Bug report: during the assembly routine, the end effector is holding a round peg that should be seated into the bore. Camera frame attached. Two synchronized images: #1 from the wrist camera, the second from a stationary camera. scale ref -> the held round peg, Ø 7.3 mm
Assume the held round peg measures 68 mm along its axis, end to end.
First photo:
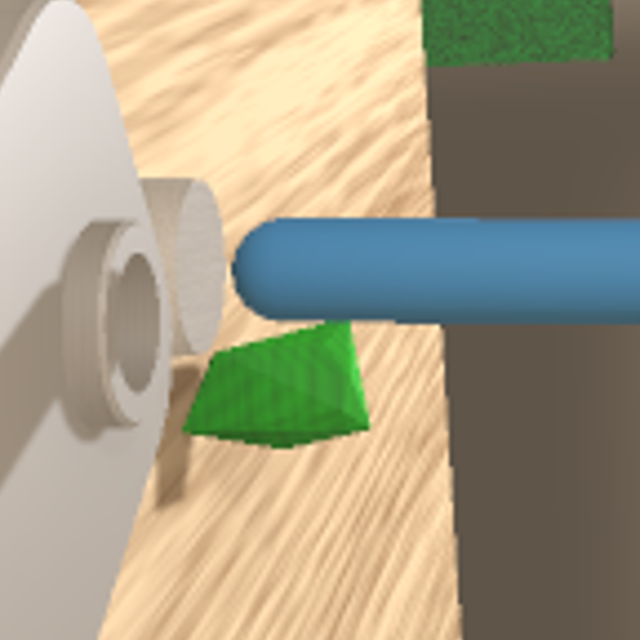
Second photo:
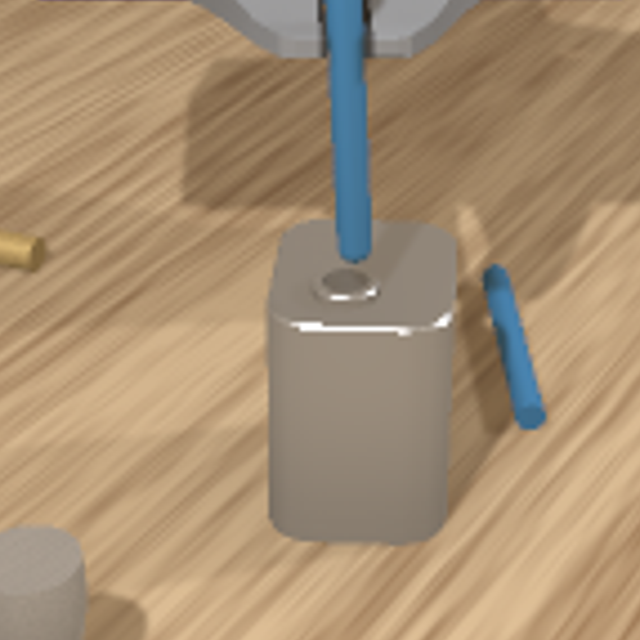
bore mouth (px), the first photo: (138, 322)
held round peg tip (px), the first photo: (234, 269)
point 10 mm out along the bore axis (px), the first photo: (280, 317)
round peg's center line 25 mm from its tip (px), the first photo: (590, 272)
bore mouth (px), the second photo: (345, 280)
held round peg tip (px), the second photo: (355, 260)
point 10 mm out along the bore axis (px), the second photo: (346, 239)
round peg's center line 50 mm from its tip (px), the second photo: (345, 40)
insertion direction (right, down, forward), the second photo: [-0.05, 0.90, 0.44]
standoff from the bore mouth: 6.6 mm
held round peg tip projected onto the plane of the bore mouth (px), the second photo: (355, 287)
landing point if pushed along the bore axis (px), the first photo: (141, 272)

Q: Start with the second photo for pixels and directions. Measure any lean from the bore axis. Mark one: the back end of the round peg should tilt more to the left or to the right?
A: right

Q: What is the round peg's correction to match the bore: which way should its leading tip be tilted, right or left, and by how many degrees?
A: Left, 3 degrees

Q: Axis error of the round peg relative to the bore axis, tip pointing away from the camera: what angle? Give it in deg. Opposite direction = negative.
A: -1

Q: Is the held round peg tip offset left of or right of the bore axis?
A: right

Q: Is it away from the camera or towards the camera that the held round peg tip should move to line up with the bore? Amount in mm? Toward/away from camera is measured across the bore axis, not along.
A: away, 2.9 mm

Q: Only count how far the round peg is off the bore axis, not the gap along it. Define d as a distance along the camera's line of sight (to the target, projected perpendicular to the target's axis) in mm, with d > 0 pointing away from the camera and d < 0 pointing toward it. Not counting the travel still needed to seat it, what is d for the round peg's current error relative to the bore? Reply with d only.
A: -2.9

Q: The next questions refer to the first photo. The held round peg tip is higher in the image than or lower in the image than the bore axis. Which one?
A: higher

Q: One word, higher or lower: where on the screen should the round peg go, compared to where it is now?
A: lower
